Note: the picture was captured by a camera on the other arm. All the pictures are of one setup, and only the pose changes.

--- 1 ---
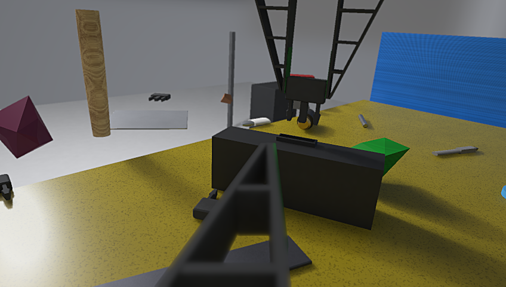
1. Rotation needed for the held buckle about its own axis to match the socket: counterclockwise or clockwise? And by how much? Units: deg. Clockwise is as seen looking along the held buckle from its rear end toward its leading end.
2° clockwise
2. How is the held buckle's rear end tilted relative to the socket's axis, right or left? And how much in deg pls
1° right
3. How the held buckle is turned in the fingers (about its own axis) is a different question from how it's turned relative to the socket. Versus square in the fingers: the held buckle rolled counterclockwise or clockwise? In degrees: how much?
0°
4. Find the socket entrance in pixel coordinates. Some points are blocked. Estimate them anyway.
(297, 137)
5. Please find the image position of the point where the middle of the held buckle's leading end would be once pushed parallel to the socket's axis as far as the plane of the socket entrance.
(300, 135)

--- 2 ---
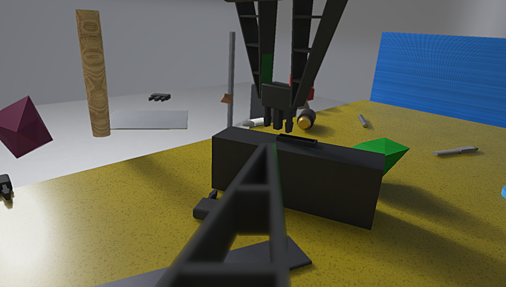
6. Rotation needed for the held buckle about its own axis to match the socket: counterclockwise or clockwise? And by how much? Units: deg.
19° counterclockwise
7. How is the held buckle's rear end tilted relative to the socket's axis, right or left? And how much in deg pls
2° left
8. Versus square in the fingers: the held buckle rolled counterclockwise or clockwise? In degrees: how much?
8° counterclockwise
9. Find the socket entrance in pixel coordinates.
(297, 137)
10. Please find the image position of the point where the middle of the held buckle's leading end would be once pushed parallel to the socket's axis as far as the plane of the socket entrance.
(277, 134)
